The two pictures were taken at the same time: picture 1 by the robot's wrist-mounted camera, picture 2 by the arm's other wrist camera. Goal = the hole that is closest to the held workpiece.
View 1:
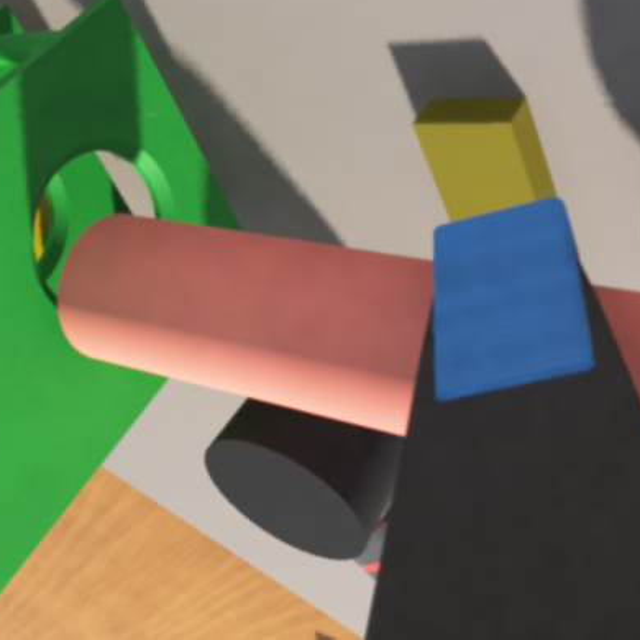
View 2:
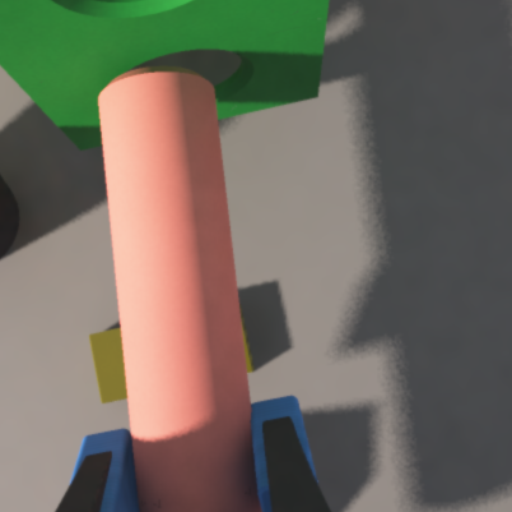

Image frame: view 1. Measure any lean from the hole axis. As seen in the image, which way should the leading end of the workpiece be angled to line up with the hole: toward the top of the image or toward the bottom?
bottom
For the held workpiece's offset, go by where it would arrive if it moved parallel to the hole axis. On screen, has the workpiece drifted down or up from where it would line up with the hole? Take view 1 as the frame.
Down
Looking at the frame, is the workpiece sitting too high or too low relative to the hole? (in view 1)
Too low
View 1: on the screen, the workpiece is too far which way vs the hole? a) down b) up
a
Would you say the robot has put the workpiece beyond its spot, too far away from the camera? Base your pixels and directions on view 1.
No
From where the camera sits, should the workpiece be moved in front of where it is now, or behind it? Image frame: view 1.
behind
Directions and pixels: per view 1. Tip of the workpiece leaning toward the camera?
Yes
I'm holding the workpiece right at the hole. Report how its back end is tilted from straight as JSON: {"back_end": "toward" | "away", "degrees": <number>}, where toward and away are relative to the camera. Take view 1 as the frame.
{"back_end": "away", "degrees": 4}
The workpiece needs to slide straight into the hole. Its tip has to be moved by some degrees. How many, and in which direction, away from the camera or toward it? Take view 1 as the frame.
4 degrees, away from the camera.
